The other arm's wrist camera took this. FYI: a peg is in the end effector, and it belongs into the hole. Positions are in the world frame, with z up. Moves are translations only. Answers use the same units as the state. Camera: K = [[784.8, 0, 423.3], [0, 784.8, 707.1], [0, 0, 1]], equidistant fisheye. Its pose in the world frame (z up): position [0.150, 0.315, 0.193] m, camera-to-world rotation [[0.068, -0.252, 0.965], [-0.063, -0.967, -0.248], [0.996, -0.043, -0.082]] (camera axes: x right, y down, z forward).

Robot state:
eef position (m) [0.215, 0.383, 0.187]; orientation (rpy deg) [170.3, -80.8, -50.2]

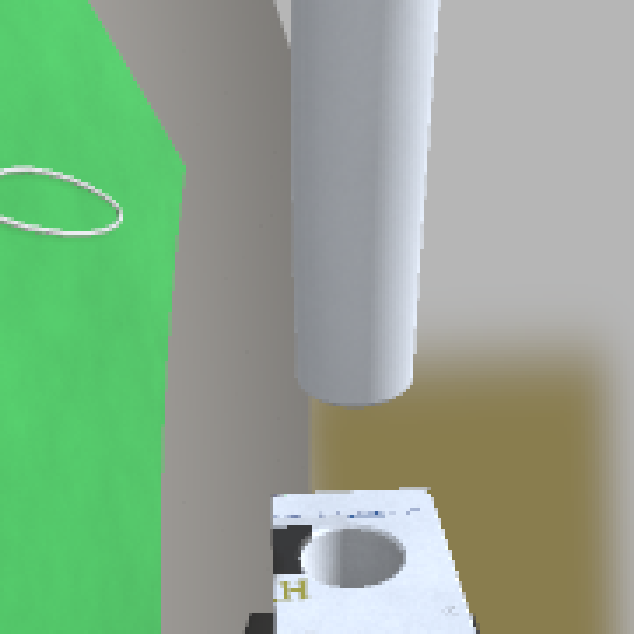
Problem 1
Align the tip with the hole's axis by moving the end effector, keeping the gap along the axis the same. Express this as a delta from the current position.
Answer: [0.000, 0.000, 0.000]
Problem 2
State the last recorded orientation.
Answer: [170.3, -80.8, -50.2]
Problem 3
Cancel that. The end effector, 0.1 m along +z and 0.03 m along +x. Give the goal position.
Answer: [0.245, 0.383, 0.287]
